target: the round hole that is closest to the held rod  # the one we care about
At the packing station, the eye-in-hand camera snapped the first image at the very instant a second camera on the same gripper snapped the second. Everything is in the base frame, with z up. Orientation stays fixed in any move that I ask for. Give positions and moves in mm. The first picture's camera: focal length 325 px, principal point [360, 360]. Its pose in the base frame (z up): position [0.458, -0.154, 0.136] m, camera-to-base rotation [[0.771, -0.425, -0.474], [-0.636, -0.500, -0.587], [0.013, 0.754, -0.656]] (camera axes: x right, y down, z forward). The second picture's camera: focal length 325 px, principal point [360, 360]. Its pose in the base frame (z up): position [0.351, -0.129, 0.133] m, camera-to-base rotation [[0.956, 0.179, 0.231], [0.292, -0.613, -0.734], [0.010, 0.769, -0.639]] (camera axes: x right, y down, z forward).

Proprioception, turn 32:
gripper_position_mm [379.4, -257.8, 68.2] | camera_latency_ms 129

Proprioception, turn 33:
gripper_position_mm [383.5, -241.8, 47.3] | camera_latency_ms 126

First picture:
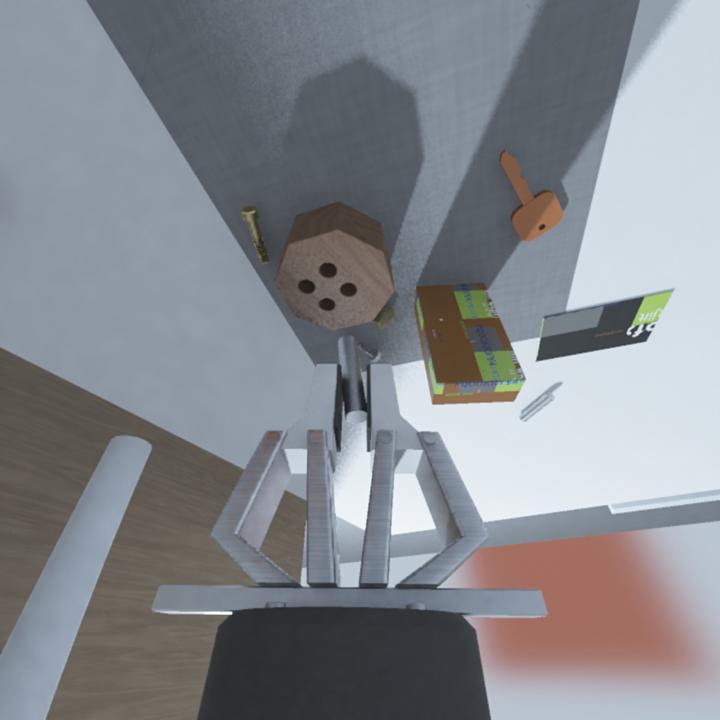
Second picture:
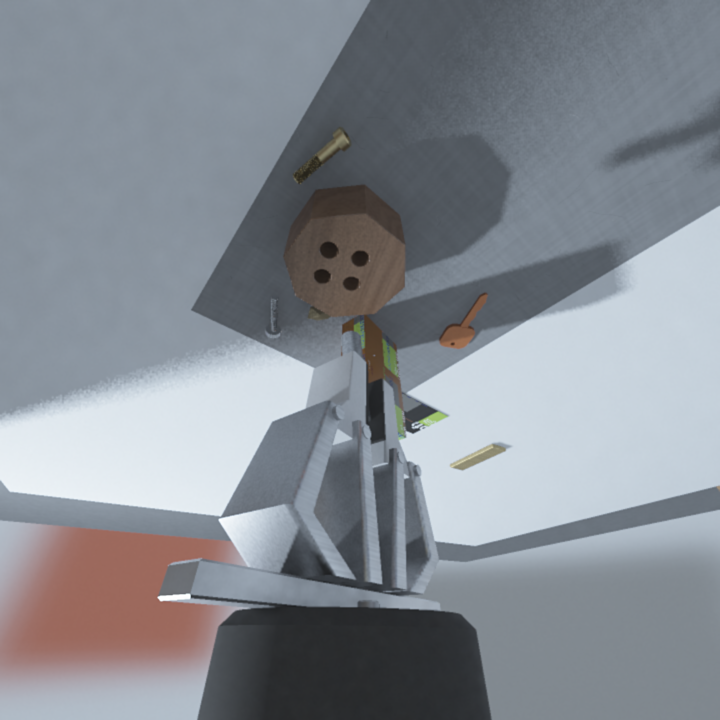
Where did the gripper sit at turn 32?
[379.4, -257.8, 68.2]
